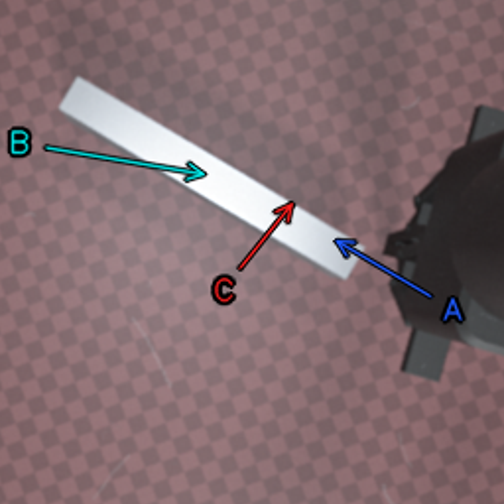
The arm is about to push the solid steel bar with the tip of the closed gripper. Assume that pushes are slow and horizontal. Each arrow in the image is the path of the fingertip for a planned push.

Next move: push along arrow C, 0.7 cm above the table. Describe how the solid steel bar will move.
It slides, and turns counterclockwise by about 20° (seen from above).

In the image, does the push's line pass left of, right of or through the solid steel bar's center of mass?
Right of it

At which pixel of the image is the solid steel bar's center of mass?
[210, 181]

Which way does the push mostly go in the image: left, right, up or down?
up

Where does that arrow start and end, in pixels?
From [240, 268] to [291, 204]
